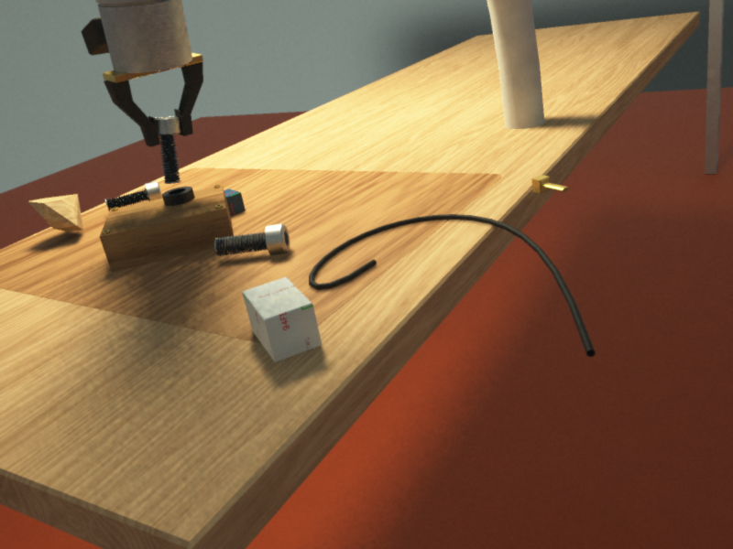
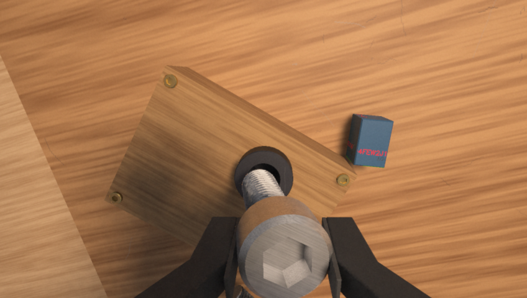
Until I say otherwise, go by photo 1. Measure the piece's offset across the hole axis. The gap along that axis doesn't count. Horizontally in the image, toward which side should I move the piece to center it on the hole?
The right.

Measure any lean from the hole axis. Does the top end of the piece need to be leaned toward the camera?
Yes

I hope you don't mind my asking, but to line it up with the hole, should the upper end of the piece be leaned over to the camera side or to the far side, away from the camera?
Camera side

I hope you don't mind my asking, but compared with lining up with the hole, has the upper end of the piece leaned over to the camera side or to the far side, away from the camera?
Far side

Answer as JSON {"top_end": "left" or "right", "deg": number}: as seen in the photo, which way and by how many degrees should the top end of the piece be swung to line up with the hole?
{"top_end": "left", "deg": 9}

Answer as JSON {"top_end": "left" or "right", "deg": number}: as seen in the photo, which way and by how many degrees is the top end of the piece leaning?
{"top_end": "right", "deg": 9}
